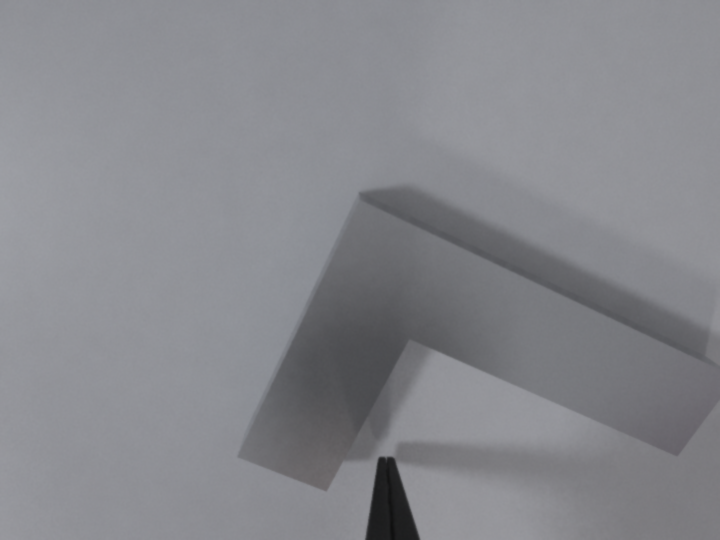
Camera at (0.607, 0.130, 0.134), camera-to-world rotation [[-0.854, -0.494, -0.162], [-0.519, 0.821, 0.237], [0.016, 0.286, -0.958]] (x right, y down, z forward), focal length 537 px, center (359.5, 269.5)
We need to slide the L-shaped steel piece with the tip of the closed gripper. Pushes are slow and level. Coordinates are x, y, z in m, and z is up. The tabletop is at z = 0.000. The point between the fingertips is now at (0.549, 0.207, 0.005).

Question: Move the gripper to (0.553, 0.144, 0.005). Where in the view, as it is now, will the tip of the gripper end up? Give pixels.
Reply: (504, 276)

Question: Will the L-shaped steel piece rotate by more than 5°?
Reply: No.

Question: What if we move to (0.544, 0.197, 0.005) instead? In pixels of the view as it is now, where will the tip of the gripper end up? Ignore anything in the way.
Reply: (417, 447)

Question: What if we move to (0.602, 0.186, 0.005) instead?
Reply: (256, 315)
